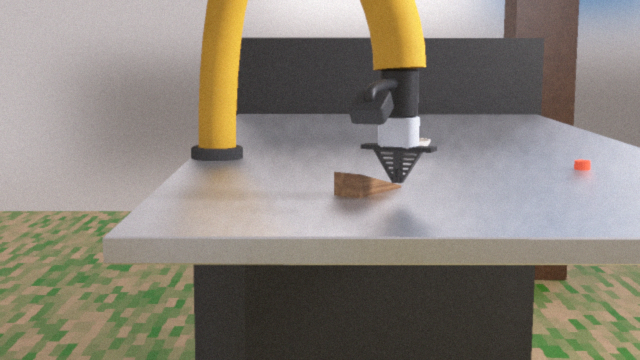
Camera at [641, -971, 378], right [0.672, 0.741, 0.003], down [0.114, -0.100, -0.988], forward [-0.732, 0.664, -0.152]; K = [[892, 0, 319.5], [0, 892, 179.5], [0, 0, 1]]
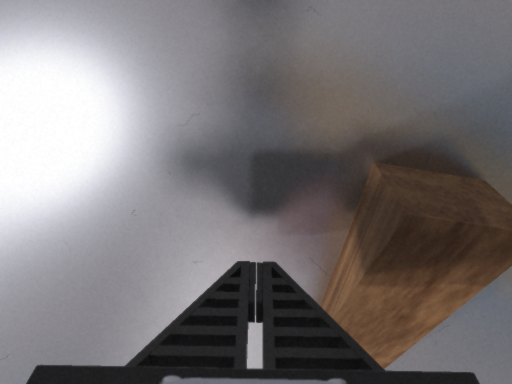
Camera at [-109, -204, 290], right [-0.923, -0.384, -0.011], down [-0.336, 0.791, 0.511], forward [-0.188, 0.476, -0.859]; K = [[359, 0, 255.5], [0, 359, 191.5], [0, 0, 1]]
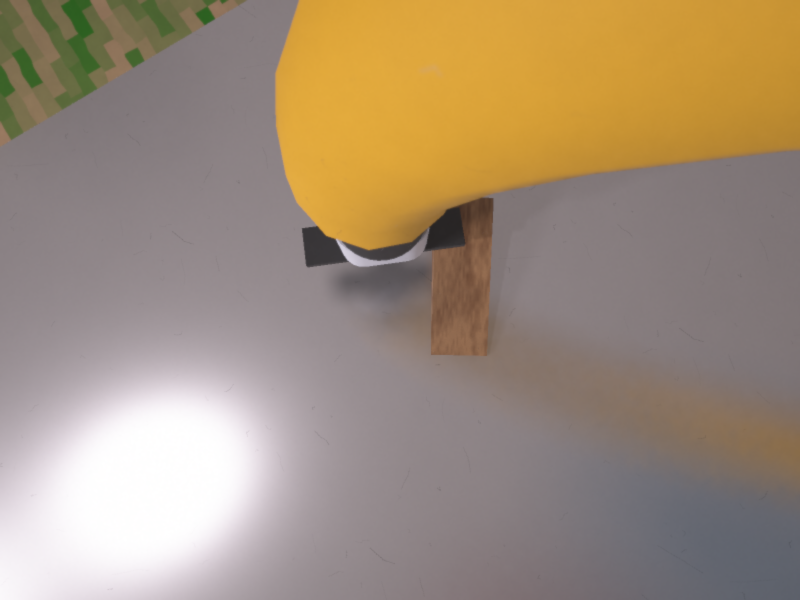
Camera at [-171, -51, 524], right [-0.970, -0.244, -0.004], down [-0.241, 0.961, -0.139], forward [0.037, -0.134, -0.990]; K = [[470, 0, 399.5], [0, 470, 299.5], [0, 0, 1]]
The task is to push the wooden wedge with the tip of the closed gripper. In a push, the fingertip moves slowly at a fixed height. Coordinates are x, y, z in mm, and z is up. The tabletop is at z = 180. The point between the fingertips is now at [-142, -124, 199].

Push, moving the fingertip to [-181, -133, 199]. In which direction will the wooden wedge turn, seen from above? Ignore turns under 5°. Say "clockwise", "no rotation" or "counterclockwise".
no rotation

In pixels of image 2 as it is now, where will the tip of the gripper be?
[370, 286]

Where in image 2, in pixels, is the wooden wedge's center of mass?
[398, 276]
